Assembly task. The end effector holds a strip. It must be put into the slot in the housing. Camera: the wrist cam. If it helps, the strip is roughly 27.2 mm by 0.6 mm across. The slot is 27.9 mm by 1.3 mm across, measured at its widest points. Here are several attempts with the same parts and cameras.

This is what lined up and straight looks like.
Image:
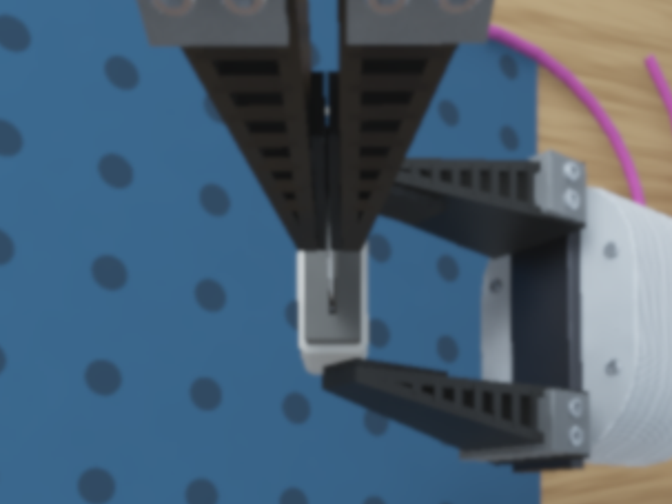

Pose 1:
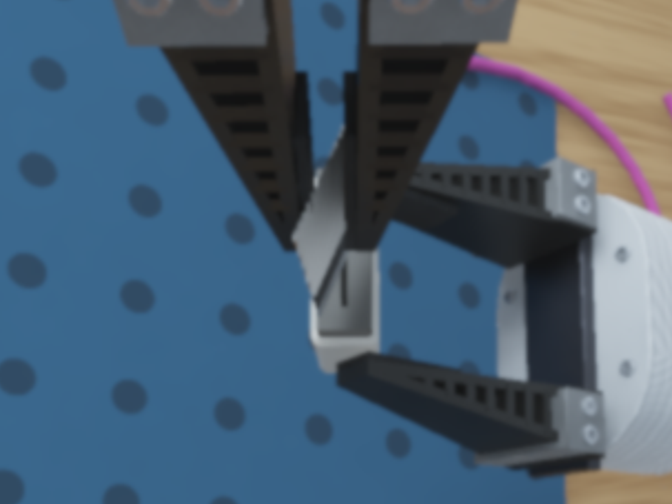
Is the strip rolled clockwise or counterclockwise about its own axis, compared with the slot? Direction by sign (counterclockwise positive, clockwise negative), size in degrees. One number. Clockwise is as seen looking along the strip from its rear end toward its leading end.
-23

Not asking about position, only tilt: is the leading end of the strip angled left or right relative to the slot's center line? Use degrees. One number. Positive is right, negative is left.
+2

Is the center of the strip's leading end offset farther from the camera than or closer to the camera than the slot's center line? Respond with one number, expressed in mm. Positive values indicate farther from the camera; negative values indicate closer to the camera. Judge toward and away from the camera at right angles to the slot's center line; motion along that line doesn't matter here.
-6

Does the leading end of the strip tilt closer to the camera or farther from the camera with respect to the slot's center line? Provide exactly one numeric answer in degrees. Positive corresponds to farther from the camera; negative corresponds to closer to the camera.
-5

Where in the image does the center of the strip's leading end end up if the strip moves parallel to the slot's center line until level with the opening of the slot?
[344, 274]

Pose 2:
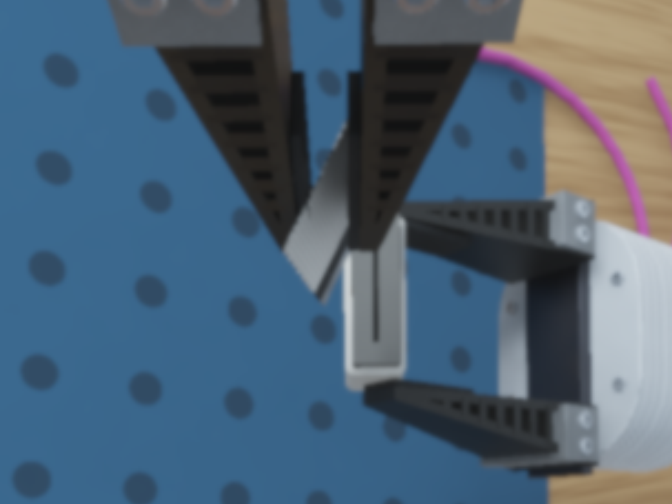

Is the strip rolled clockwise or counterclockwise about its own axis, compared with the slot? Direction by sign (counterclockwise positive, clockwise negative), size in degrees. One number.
-27

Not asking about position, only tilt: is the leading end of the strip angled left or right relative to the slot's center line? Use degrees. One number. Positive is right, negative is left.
+9

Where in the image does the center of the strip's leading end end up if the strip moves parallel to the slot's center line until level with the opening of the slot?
[349, 288]

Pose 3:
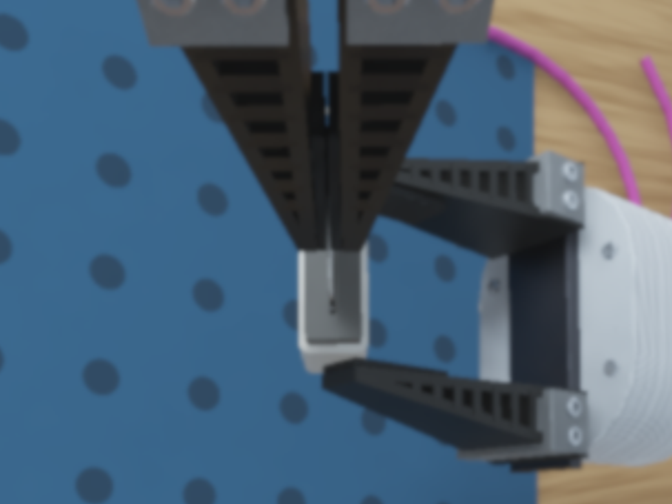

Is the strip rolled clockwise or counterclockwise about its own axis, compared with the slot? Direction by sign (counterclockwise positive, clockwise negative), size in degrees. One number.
0

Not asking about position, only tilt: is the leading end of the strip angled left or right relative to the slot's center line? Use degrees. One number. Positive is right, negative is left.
0

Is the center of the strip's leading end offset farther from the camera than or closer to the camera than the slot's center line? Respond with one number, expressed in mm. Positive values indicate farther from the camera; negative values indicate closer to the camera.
0

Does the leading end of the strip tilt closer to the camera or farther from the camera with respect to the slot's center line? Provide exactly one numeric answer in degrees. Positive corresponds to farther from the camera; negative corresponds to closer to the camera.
0

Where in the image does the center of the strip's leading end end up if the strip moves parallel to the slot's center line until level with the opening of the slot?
[332, 253]

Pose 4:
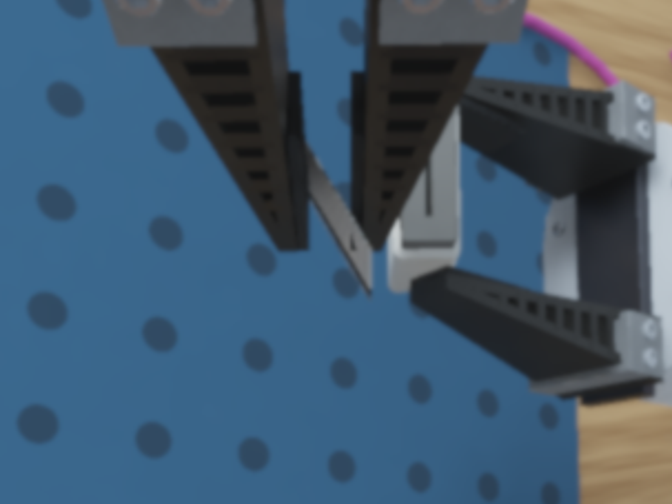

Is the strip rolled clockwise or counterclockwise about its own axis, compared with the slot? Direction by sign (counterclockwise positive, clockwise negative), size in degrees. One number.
+30

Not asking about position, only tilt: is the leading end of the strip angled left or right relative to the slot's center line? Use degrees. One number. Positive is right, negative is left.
+1

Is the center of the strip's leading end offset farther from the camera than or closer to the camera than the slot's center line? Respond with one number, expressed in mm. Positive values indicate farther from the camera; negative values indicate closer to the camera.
-26

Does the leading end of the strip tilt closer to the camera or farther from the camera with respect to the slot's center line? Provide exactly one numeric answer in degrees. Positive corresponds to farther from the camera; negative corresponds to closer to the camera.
+3

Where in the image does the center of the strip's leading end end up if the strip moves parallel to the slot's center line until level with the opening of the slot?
[339, 257]

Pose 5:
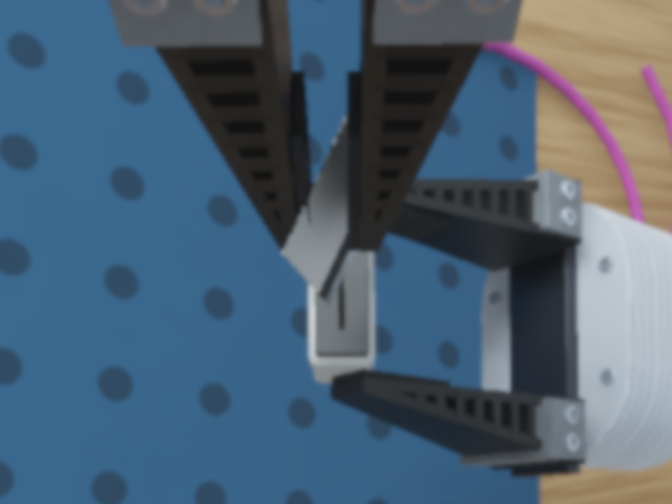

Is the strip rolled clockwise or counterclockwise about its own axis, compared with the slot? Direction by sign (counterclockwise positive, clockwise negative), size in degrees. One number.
-26

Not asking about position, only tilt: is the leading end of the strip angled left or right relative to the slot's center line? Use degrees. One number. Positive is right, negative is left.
+12

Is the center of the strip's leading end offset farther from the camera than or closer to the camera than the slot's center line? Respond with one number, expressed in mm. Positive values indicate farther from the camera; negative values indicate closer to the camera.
+1

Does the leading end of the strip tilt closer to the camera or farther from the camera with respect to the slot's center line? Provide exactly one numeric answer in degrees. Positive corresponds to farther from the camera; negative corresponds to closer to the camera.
0

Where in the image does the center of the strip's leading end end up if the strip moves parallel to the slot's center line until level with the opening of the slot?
[354, 267]
